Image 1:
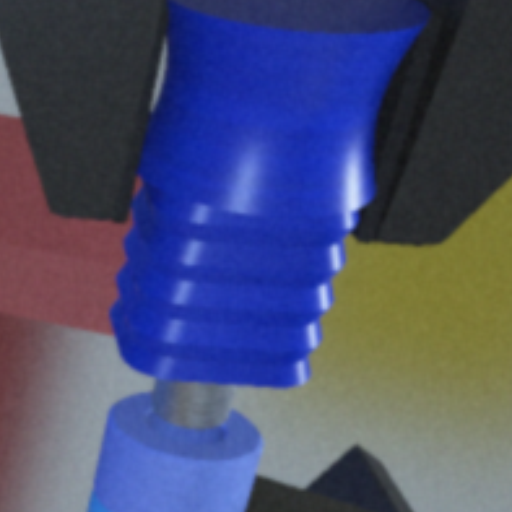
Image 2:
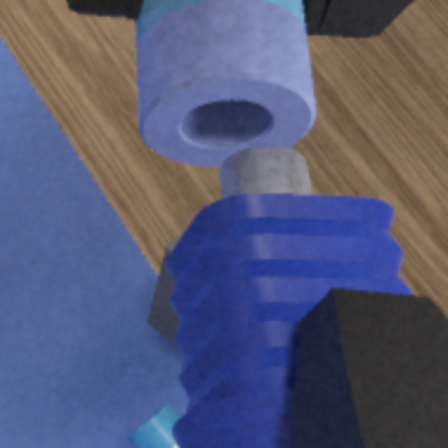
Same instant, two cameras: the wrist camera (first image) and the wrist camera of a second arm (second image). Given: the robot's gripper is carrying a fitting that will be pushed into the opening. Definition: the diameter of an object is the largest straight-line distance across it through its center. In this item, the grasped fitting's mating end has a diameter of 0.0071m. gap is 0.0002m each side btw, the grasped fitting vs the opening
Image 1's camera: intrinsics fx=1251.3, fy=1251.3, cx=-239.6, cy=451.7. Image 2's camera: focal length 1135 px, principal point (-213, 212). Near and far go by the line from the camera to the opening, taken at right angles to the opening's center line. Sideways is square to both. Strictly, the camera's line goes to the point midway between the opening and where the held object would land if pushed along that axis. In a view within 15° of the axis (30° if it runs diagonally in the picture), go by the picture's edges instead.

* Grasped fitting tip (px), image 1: (188, 410)
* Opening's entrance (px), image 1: (185, 424)
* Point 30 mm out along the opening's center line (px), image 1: (263, 115)
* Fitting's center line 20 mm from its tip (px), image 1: (239, 209)
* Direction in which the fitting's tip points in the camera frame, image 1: [-0.02, 0.83, 0.56]
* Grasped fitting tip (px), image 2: (261, 165)
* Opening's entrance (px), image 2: (225, 125)
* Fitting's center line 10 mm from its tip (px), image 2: (278, 269)
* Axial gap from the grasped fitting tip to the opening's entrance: 3.2 mm
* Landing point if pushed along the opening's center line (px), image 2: (258, 134)
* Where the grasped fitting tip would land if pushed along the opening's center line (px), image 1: (181, 439)
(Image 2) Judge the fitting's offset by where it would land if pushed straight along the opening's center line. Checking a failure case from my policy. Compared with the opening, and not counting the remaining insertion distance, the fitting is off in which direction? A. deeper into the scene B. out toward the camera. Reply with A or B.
A
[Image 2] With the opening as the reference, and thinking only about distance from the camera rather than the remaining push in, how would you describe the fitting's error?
Further from the camera than the target
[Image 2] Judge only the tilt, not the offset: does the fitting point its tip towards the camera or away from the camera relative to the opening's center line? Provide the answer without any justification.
Towards
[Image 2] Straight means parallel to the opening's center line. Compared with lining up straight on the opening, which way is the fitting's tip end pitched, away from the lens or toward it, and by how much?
Toward the lens, 2°
